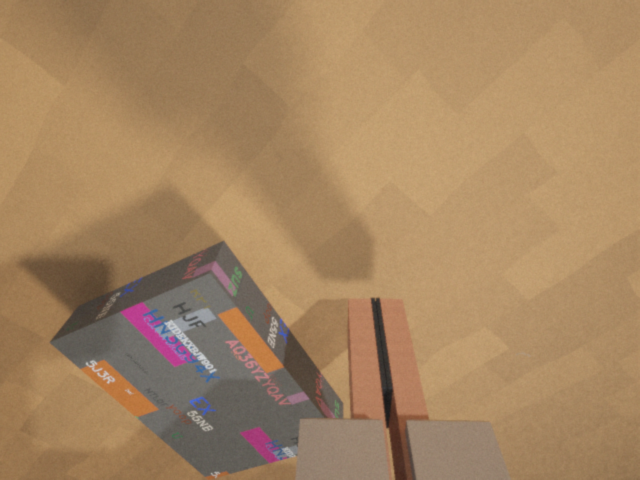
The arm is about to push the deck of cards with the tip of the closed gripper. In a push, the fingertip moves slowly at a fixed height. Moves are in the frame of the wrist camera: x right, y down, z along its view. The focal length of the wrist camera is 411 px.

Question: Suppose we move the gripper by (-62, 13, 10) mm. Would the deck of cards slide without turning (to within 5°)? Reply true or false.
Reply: false

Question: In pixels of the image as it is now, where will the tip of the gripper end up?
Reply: (180, 349)

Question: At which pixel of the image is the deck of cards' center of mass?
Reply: (215, 376)
